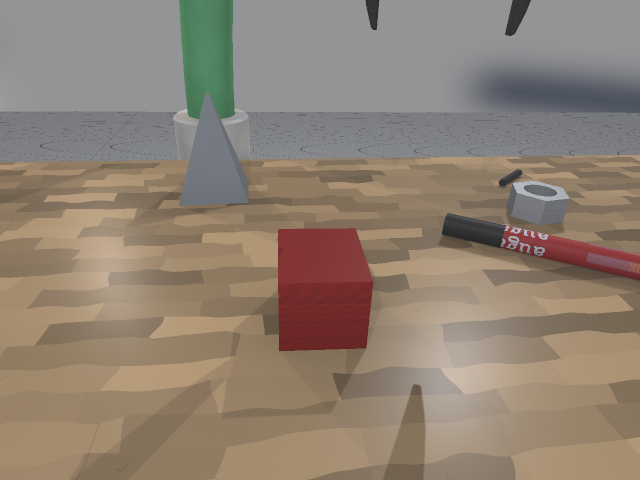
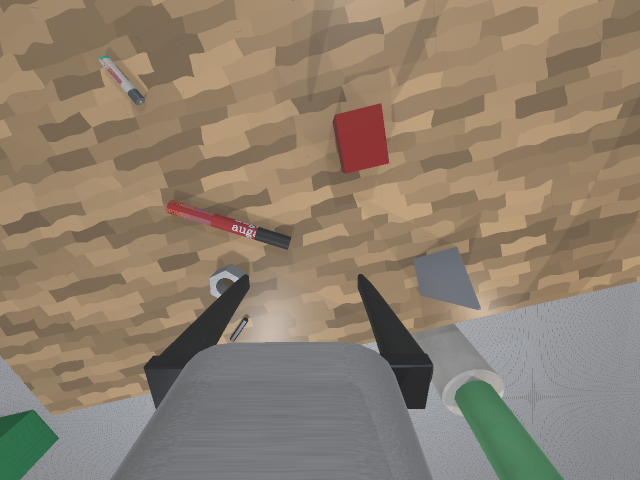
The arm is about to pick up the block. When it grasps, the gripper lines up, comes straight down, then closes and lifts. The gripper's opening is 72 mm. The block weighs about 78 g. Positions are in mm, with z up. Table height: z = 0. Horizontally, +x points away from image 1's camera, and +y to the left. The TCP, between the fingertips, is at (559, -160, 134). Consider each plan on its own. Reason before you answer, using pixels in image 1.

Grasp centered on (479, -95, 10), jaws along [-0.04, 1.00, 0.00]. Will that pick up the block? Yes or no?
Open fingertips: (251, 291) and (385, 292)
Their height above the table: 10 mm
Way in: clear.
The fingers overlap it by 29 mm from their tips.
Width at the pads: 42 mm
Once gripped, the pads press on it head-on.
Weight: about 78 g
Center of mass: (320, 285), 8 mm horizontally from the middle of where it's gripped
The pads can hold that.
Answer: Yes

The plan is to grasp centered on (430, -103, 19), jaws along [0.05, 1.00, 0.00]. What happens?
Open fingertips: (255, 335) and (421, 345)
Their height above the table: 19 mm
Way in: clear.
Between the pads: nothing. They close 6 mm to the side of it.
Answer: The fingers miss it, and close on air.

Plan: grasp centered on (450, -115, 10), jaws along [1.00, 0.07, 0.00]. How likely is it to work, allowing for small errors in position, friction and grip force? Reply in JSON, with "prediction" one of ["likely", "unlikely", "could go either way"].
Open fingertips: (350, 285) and (373, 384)
Their height above the table: 10 mm
Way in: a finger hits the block at (346, 239).
Answer: {"prediction": "unlikely"}
